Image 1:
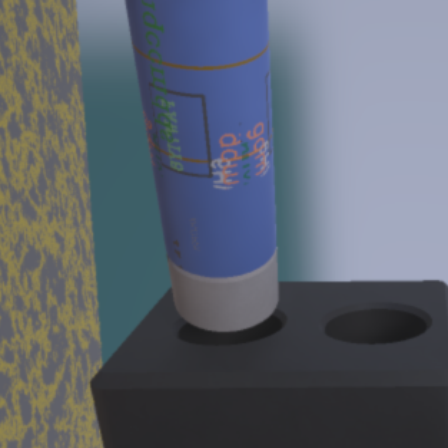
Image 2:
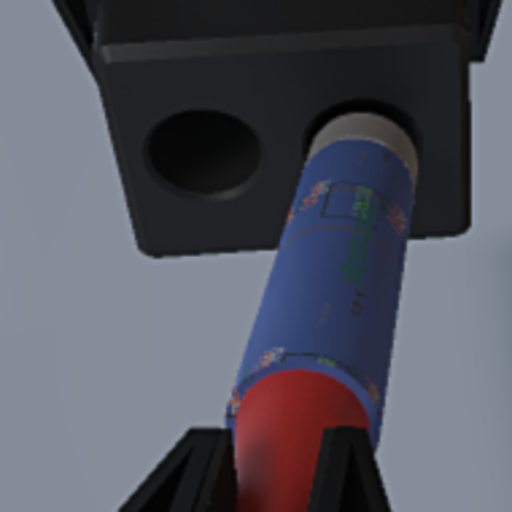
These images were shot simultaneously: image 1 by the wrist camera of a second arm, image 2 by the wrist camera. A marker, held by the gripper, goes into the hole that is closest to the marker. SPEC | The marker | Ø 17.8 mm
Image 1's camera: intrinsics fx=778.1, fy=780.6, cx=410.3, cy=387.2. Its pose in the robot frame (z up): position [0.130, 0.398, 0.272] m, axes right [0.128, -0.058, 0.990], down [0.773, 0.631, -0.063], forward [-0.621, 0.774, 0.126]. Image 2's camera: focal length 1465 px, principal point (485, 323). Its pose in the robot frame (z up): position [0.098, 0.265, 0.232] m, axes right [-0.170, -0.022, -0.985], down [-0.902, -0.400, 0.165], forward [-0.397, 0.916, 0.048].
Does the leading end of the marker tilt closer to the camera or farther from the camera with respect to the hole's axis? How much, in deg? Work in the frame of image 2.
20 degrees farther
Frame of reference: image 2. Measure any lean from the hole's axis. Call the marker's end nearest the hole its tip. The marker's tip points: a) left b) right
b
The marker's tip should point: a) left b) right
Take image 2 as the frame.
a
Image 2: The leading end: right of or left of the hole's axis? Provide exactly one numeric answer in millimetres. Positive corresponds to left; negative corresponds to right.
0
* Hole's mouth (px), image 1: (230, 323)
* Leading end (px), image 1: (227, 301)
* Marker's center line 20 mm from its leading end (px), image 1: (217, 203)
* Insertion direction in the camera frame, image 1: [0.01, 0.90, 0.44]
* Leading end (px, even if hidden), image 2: (363, 162)
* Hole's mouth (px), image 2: (362, 146)
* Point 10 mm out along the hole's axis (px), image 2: (365, 186)
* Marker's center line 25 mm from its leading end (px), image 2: (349, 224)
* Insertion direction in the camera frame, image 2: [-0.10, -0.74, 0.67]
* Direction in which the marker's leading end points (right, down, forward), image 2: [0.01, -0.46, 0.89]
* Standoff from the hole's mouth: 4 mm
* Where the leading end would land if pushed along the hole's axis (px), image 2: (362, 146)
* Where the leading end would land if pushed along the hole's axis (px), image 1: (230, 323)
